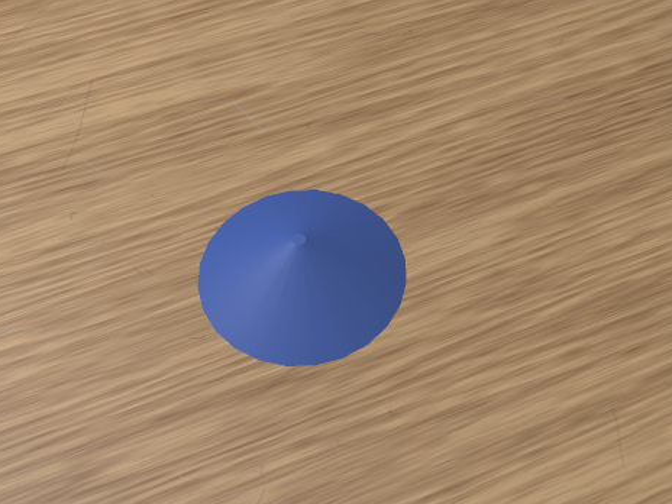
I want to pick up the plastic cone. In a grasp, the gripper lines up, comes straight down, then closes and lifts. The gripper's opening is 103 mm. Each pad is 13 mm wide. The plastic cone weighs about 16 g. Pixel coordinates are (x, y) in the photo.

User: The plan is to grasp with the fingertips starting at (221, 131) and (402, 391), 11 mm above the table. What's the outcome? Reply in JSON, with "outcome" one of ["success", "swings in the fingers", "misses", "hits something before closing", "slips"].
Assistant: {"outcome": "slips"}
